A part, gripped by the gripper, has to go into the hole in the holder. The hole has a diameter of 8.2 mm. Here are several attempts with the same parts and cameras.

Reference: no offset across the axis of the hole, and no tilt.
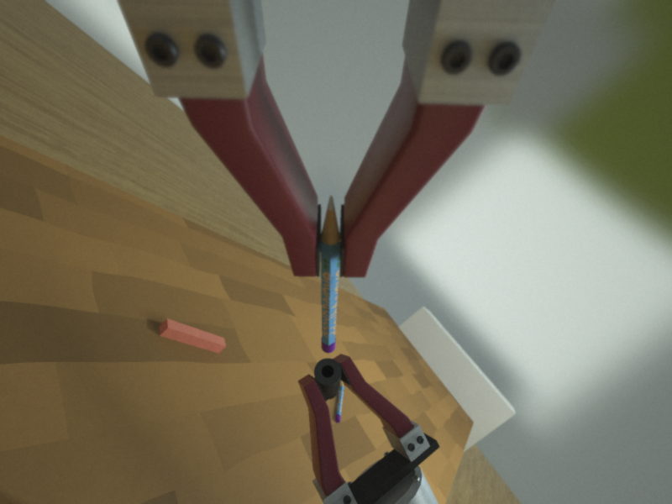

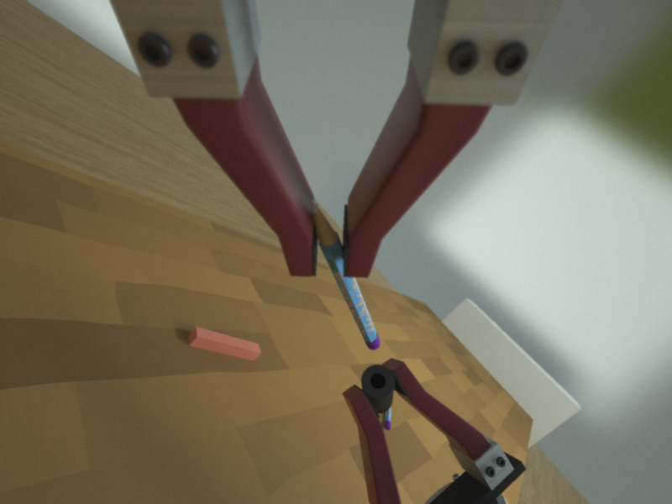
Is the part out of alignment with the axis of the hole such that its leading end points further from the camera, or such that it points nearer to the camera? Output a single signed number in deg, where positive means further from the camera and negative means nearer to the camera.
+1
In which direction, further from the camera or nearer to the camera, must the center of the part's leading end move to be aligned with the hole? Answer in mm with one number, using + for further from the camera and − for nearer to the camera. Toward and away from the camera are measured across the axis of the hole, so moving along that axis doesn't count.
-18.3
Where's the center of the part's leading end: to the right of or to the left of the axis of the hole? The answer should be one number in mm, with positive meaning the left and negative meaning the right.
+2.0

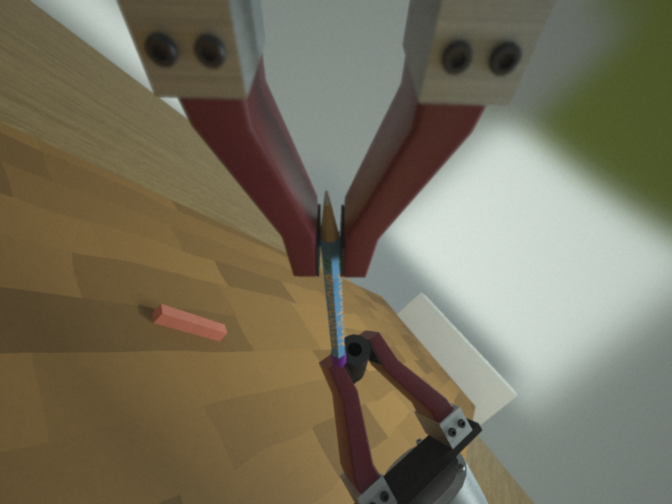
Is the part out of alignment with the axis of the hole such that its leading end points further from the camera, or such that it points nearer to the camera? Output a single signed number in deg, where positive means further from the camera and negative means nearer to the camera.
-6
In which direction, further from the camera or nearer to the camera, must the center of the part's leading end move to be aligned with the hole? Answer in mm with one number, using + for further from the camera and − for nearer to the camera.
+8.6
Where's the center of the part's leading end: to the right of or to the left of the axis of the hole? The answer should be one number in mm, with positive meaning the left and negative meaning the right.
+7.5

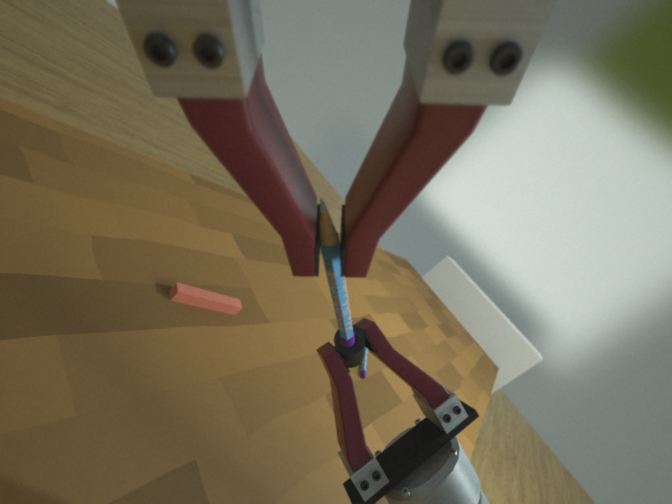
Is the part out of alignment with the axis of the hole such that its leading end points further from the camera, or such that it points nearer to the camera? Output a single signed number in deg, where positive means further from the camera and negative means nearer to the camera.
-6
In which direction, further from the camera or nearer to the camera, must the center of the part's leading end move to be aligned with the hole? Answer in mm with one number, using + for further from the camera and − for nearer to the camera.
+1.0
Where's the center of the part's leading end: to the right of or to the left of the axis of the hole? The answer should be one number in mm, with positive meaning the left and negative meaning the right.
+0.8
